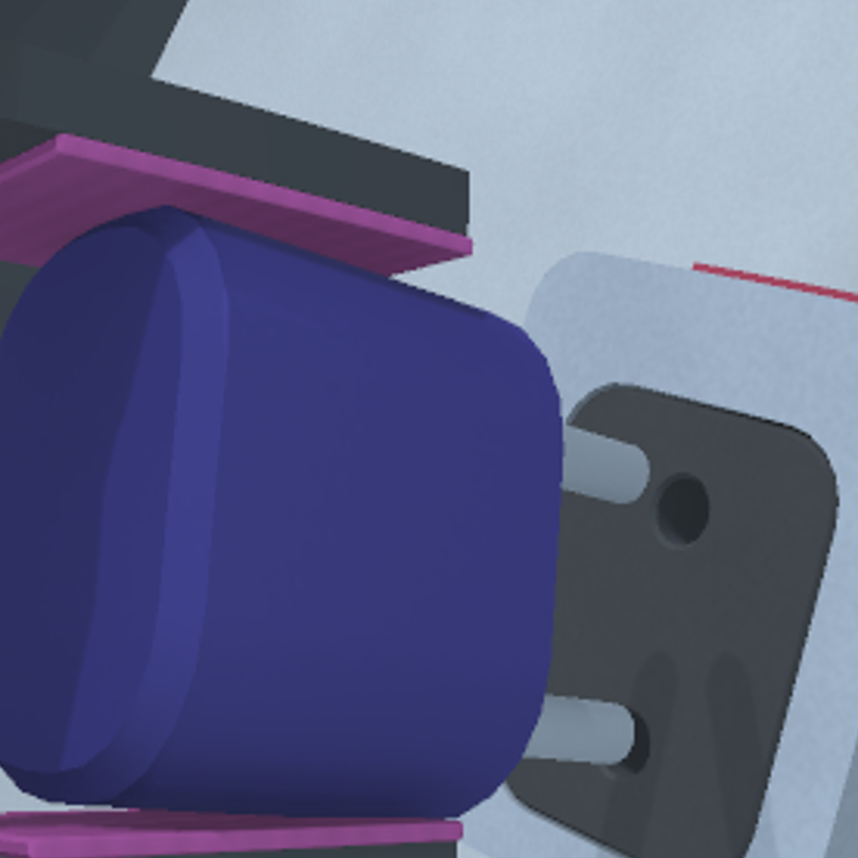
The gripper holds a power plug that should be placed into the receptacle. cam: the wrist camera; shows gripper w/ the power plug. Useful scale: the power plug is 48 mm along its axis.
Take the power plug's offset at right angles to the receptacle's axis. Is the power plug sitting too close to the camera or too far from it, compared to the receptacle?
Too close
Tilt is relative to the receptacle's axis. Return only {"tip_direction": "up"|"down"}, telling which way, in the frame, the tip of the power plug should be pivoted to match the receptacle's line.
{"tip_direction": "up"}
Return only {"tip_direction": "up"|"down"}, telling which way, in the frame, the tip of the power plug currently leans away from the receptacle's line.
{"tip_direction": "down"}
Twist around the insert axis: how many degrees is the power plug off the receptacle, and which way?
17°, counterclockwise
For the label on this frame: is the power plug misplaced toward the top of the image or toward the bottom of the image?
Top
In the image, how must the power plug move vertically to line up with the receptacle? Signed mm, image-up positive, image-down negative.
-1.7 mm
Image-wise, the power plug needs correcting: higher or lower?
Lower
